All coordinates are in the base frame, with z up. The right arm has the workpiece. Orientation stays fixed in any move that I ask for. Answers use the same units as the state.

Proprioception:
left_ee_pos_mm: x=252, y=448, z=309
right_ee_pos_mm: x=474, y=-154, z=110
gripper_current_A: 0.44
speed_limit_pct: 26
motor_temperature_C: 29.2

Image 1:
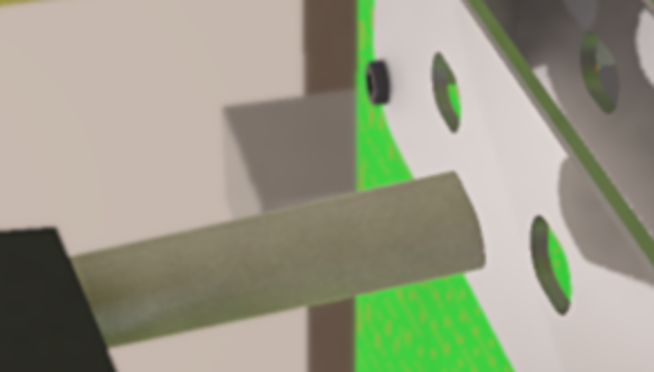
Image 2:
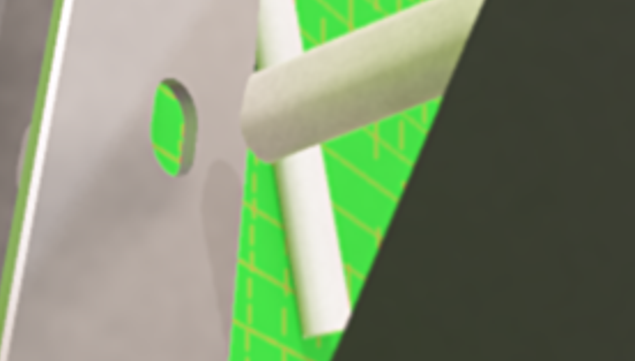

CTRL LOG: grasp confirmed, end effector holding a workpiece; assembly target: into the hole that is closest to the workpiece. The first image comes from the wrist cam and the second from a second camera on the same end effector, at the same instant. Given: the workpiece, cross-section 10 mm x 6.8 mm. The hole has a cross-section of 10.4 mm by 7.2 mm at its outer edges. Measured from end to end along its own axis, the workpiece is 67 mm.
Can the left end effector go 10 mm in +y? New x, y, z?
x=252, y=458, z=309
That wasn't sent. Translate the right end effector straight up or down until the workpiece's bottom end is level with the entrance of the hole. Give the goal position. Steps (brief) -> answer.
Now at x=474, y=-154, z=110
Move by x=0, y=0, z=-7
x: 474 + 0 = 474
y: -154 + 0 = -154
z: 110 - 7 = 103
Answer: x=474, y=-154, z=103
